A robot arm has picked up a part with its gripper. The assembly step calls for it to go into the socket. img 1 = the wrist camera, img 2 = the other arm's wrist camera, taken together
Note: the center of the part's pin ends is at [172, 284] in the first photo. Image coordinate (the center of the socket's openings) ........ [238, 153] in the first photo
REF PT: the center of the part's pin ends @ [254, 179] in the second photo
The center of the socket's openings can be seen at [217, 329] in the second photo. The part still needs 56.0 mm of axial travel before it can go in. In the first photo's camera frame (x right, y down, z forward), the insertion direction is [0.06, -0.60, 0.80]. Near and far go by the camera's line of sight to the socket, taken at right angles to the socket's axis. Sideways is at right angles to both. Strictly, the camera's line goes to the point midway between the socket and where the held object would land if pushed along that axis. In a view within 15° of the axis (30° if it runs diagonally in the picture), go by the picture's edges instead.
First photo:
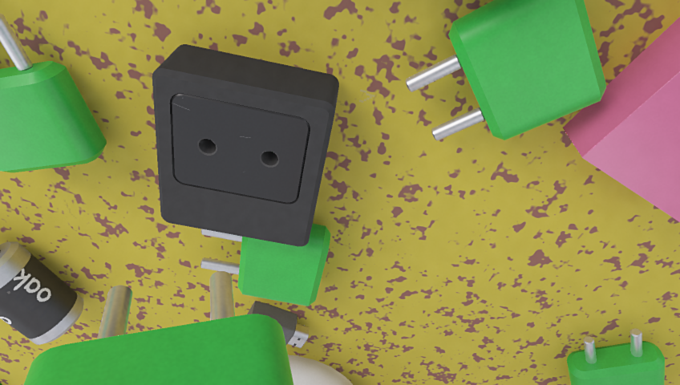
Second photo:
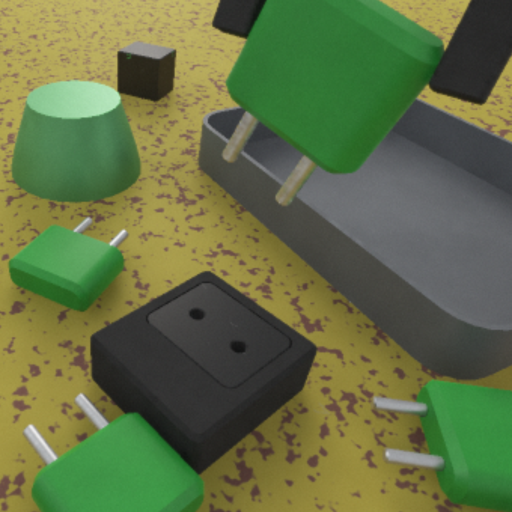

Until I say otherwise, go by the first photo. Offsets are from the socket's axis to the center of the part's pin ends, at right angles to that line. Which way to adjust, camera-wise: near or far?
Far.

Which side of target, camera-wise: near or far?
Near.

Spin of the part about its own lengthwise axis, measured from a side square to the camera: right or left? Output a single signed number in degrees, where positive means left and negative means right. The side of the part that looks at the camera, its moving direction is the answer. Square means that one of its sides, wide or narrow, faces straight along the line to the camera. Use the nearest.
+12

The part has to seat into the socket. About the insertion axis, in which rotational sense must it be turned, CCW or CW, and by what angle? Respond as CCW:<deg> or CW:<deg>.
CW:9

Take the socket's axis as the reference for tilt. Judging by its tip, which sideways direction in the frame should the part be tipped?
Right

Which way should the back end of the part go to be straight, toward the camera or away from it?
Away from the camera, by 14°.

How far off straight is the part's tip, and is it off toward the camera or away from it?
14°, away from the camera

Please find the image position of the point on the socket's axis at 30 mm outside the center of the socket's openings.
[209, 216]

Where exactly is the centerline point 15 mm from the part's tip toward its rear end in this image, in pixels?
[167, 342]

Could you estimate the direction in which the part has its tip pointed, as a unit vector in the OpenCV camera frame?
[-0.25, -0.50, 0.83]

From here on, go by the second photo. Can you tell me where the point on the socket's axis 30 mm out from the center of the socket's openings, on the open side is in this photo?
[230, 259]

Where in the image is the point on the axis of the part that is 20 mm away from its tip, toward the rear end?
[294, 117]

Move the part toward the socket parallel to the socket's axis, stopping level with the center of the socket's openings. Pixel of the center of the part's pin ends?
[225, 323]

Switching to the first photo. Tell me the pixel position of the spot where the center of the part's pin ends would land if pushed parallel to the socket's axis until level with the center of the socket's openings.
[238, 141]
